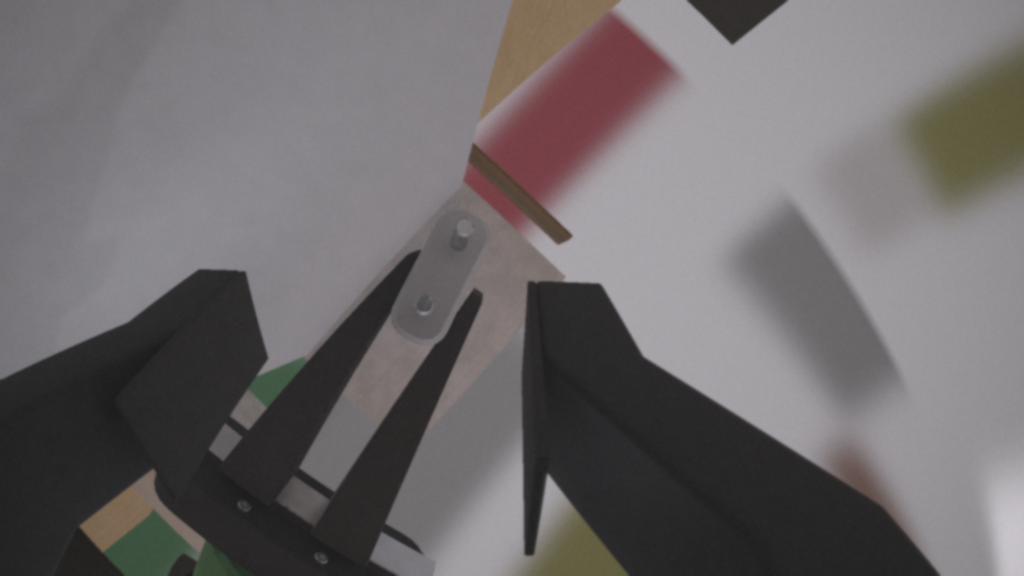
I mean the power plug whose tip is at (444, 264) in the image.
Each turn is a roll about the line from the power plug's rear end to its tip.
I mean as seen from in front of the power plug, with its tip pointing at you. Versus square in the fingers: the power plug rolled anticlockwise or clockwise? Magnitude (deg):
anticlockwise, 8 degrees
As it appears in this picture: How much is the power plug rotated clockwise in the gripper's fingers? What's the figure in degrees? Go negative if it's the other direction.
-8
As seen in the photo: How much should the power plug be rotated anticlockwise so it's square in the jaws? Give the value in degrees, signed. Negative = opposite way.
-8
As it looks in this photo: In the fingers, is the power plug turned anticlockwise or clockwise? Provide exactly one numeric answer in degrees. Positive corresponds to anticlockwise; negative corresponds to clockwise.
8
